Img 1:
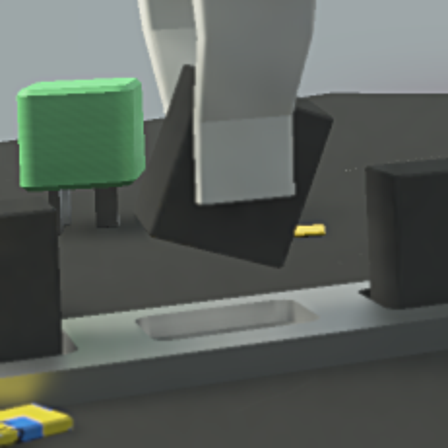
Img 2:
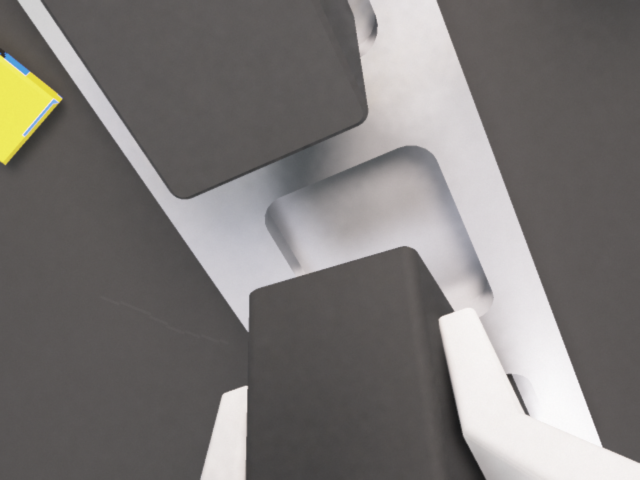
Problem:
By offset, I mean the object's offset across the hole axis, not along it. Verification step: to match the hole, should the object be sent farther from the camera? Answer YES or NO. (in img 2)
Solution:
YES
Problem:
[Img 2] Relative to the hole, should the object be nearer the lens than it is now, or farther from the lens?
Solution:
Farther
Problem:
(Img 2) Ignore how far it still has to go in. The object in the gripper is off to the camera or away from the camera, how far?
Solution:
To the camera, 3.8 mm.
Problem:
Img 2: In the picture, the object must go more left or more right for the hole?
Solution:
More right
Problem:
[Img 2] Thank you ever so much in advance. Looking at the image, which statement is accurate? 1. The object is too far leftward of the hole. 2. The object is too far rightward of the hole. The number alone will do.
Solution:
1
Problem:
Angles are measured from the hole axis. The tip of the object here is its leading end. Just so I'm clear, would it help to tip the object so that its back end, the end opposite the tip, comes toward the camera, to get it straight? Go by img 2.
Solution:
Yes
